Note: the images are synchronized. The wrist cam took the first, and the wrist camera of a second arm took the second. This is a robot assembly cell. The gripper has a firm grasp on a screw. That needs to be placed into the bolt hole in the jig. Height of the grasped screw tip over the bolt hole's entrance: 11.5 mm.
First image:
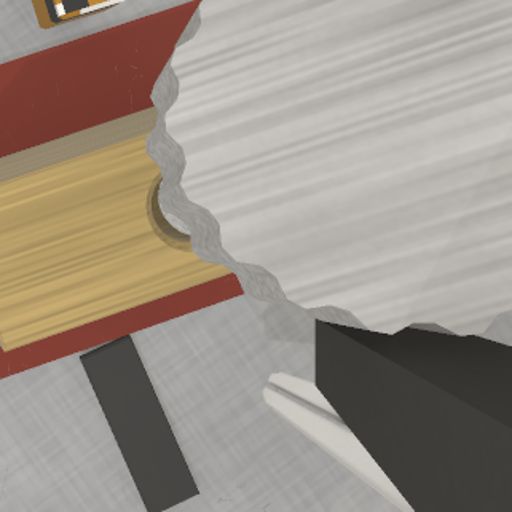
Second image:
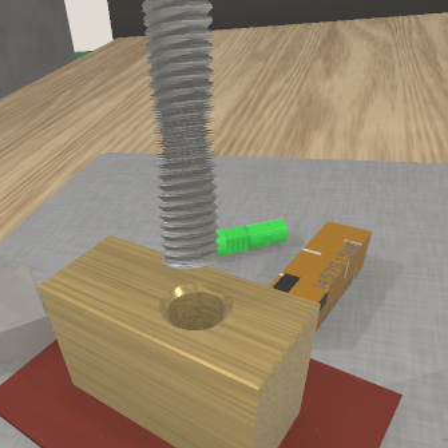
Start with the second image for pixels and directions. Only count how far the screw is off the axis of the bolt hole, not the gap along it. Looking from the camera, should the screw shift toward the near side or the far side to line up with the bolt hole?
Near side

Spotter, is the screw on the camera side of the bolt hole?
No

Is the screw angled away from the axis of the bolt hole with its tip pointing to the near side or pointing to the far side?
Near side
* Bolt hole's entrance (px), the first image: (192, 205)
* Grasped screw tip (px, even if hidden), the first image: (197, 198)
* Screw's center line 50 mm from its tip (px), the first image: (278, 163)
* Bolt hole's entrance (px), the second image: (195, 305)
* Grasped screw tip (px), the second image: (190, 261)
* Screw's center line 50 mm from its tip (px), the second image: (179, 51)
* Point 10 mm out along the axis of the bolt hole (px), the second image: (194, 276)
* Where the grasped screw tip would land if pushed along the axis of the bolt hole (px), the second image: (193, 293)
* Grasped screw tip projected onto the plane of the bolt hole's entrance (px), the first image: (172, 193)

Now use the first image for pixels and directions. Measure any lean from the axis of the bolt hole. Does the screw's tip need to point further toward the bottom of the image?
No

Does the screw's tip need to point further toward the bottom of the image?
No
